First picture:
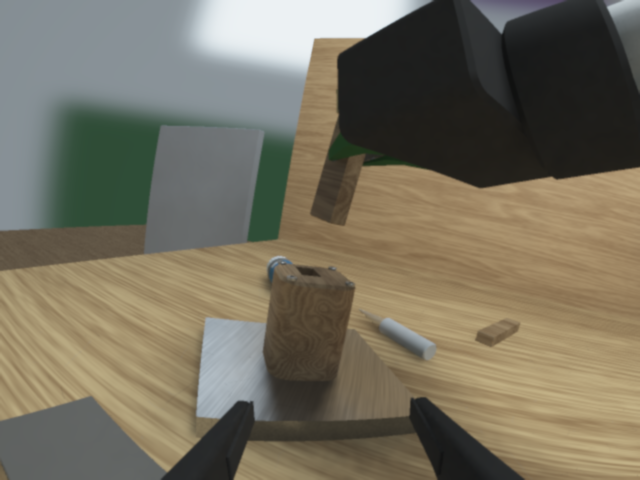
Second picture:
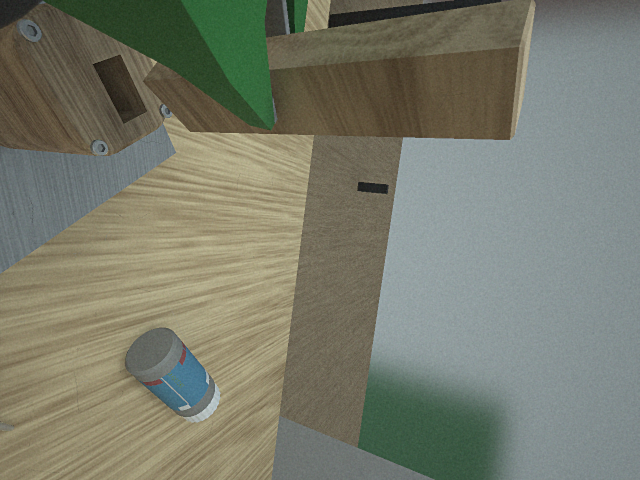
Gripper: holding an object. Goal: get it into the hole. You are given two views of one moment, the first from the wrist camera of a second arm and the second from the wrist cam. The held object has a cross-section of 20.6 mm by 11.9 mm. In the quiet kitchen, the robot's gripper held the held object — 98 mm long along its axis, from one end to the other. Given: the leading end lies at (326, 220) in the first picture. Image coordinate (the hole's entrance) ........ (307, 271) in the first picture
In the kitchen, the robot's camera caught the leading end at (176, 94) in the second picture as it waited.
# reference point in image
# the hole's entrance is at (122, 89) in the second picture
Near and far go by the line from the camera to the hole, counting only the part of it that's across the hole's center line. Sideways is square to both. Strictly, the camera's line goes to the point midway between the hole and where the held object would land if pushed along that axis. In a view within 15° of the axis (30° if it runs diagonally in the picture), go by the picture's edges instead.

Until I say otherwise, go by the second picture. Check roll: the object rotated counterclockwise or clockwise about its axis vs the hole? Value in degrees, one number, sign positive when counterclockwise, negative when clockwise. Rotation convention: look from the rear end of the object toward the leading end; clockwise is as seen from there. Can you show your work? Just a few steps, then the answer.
Across its leading end, its midline runs from (153, 69) to (196, 117)
Matched to the hole, that would run from (162, 62) to (189, 123)
So it's rolled about 23° counterclockwise
Answer: 23
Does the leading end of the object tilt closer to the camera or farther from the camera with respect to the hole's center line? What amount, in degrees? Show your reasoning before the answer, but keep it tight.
If it were straight, the object would be seen about 44° from end-on
It's seen about 38° from end-on
Its rear end leans 44 - 38 = 6° closer to the camera, so its leading end points farther from the camera
Answer: Farther, 6°
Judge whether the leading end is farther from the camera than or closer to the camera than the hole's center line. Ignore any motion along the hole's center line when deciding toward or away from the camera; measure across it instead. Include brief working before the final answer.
The second picture: leading end at (176, 94), hole at (122, 89)
The first picture: leading end at (326, 220), hole at (307, 271)
Let g be the gap along the axis, d the offset away from the second picture's camera, and s the offset downward in the second picture
s ≈ 2.0 mm
In the second picture it looks 15.1 mm out along the axis: 0.61 g + 0.8 d - 0.01 s = 15.1
In the first picture it looks 32.4 mm out along the axis: 0.98 g + 0.01 d + 0.22 s = 32.4
Solving: g = 32.7 mm, d = -6.0 mm
Answer: Closer
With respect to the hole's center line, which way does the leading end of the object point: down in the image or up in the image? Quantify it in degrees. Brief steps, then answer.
Leading end at (176, 94)
50 mm back along its center line: (305, 87)
If it were straight, that would be at (316, 92)
The difference has a component of 4.9 px up in the image
At about 4.23 px/mm, that's 4.9 / 4.23 = 1.2 mm
Its rear end leans asin(1.2 / 50) = 1° that way, so its leading end points down in the image
Answer: Down, 1°
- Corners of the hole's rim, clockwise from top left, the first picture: (295, 266), (313, 268), (321, 277), (301, 275)
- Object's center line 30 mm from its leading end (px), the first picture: (340, 173)
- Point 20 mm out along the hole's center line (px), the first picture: (313, 239)
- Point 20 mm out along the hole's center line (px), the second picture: (161, 88)
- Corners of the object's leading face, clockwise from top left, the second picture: (162, 56), (203, 105), (188, 128), (144, 81)
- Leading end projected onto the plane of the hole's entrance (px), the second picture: (108, 96)
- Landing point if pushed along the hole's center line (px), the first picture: (317, 272)
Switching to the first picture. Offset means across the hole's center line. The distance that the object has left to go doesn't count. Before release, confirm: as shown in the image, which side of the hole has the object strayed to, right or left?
Right
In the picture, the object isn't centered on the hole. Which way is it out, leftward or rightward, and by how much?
Rightward, 6.1 mm
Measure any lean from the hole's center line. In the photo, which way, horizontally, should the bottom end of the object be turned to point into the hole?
Right
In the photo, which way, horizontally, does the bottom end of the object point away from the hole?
Left
